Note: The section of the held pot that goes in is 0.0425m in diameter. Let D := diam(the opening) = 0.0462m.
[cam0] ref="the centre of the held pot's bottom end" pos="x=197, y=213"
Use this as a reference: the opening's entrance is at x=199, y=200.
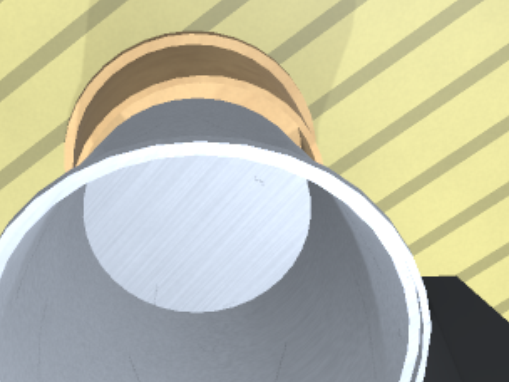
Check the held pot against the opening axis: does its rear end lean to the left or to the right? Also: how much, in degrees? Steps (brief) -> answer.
Leading end at x=197, y=213
30 mm back along its center line: x=198, y=301
If it were straight, that would be at x=215, y=302
The difference has a component of 16.1 px to the left
At about 6.64 px/mm, that's 16.1 / 6.64 = 2.4 mm
Its rear end leans asin(2.4 / 30) = 5° that way, so its leading end points to the right
So: 5° left
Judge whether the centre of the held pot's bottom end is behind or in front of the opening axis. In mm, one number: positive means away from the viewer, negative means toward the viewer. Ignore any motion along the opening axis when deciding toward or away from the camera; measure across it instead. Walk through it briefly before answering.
Leading end at x=197, y=213, opening at x=199, y=200
Gap along the axis ≈ 11.5 mm
Pushed straight in, it lands at x=191, y=186
Its miss has a component of 15.9 px toward the viewer
Scale that way ≈ 4.77 px/mm
Offset = 15.9 / 4.77 = 3.3 mm
So: -3.3
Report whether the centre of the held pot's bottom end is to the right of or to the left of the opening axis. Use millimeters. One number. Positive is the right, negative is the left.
-1.0
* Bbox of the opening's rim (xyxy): [78, 82, 318, 303]
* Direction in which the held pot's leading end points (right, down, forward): [0.00, -0.54, 0.84]
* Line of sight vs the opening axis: 26°
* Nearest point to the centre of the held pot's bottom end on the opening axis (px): x=205, y=228
